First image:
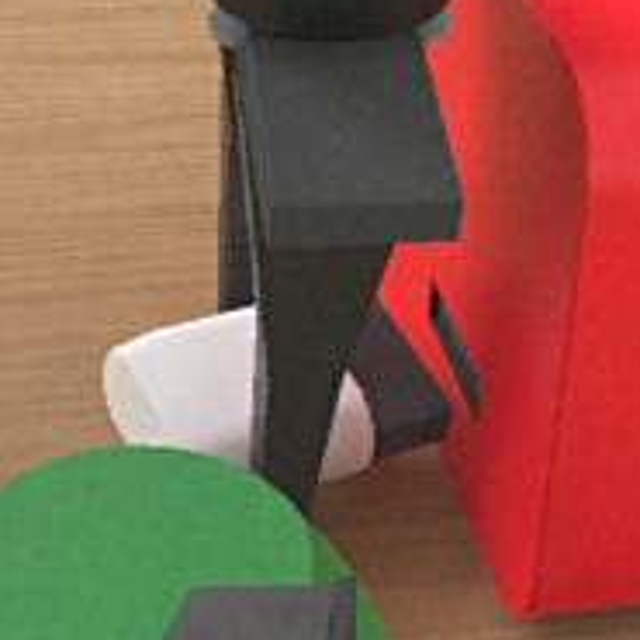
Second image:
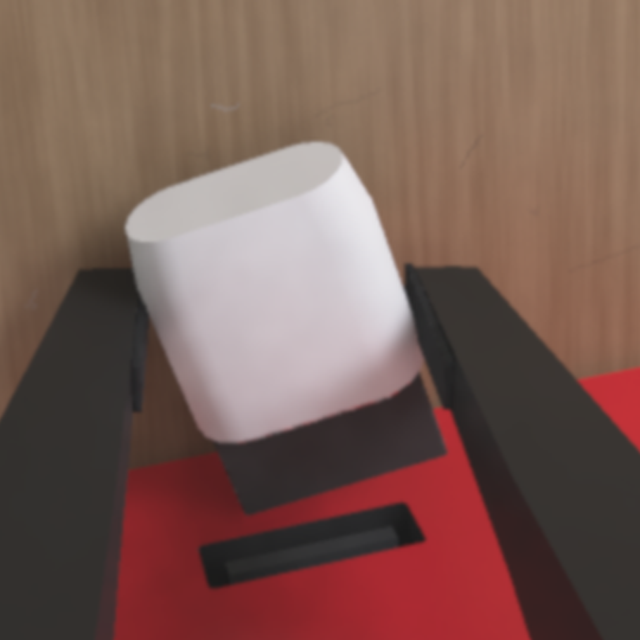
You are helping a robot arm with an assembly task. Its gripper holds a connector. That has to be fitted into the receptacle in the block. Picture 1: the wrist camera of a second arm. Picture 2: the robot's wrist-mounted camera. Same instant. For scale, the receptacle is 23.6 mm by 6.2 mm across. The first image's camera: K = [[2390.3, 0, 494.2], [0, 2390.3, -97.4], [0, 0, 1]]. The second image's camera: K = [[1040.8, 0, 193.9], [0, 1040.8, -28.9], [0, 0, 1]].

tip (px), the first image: (407, 359)
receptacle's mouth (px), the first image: (454, 349)
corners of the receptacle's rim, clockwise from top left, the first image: (431, 275), (482, 385), (477, 427), (427, 315)
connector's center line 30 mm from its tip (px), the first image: (191, 418)
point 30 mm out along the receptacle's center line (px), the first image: (214, 370)
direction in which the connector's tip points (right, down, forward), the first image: [0.84, -0.13, 0.52]
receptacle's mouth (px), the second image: (311, 543)
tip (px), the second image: (342, 468)
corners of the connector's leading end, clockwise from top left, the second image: (242, 479), (436, 419), (449, 456), (245, 518)
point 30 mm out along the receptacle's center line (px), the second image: (294, 286)
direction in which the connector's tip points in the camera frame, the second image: [0.34, 0.90, 0.27]
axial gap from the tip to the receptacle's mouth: 4.2 mm
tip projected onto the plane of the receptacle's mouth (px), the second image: (344, 501)
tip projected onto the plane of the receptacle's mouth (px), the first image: (439, 357)

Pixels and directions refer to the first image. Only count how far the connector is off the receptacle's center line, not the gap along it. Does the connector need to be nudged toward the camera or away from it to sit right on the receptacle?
Toward it

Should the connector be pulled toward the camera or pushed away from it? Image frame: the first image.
pulled

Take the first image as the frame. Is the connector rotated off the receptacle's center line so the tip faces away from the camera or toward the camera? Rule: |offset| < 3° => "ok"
away

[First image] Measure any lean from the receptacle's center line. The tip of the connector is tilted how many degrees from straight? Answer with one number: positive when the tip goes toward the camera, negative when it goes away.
-13°

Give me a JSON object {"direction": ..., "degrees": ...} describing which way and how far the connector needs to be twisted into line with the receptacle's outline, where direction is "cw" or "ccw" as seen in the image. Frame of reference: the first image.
{"direction": "ccw", "degrees": 11}

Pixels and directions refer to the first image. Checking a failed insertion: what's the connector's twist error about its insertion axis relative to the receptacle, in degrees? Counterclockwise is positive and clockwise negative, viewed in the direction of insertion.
-11°

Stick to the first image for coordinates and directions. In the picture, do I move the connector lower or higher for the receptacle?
Move it higher in the picture.

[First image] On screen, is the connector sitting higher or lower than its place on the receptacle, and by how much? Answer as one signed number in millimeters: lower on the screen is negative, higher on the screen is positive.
-0.8 mm

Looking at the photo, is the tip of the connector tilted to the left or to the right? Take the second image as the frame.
To the right.
